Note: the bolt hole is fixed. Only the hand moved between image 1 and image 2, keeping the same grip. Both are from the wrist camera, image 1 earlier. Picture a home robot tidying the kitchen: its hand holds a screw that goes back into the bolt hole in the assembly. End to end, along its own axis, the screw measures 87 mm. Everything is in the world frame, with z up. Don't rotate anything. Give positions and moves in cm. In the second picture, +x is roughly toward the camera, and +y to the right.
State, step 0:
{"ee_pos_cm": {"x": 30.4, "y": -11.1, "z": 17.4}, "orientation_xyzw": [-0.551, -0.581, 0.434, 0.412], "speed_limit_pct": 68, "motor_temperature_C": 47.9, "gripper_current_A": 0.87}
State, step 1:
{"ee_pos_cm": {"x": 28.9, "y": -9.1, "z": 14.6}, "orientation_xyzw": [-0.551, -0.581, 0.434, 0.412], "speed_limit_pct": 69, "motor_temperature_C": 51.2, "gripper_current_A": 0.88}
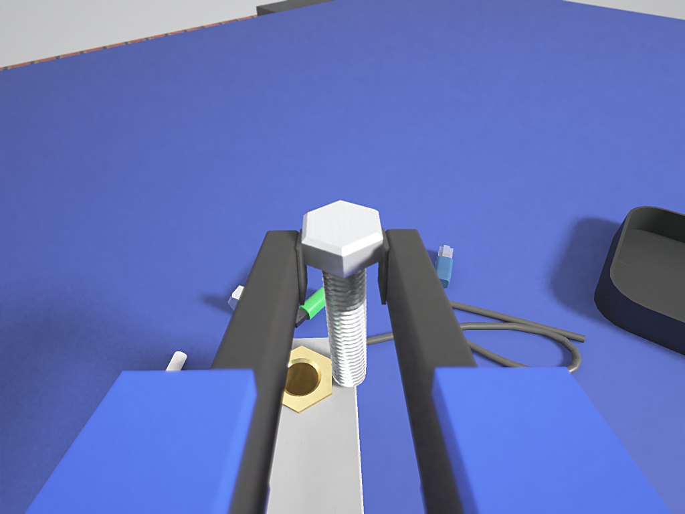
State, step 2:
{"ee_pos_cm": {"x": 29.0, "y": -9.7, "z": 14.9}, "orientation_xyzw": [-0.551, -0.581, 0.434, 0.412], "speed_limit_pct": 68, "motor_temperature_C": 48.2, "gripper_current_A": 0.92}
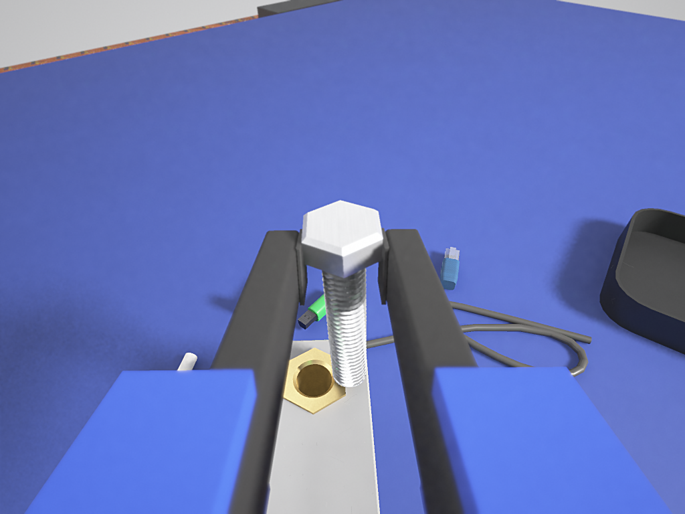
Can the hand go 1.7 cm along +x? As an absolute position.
{"x": 30.7, "y": -9.7, "z": 14.9}
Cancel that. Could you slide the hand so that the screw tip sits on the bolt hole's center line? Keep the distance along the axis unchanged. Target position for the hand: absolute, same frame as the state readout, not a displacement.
{"x": 29.1, "y": -11.4, "z": 14.9}
